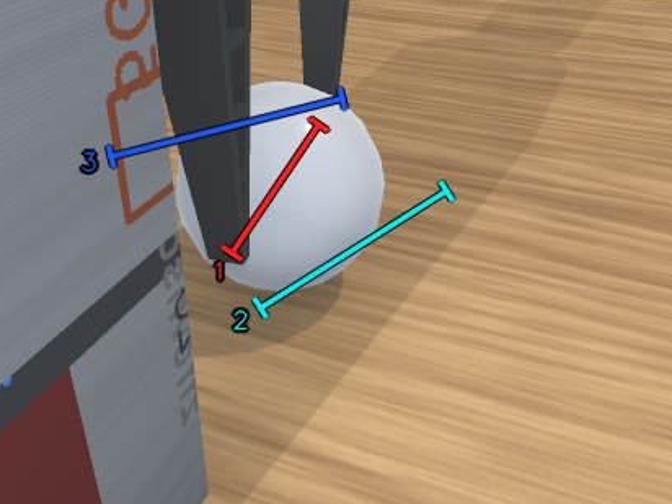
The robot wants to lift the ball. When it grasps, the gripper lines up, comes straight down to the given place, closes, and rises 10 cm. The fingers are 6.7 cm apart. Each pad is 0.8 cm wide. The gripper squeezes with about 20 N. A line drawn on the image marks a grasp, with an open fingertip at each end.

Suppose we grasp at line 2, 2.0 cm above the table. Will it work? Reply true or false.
false
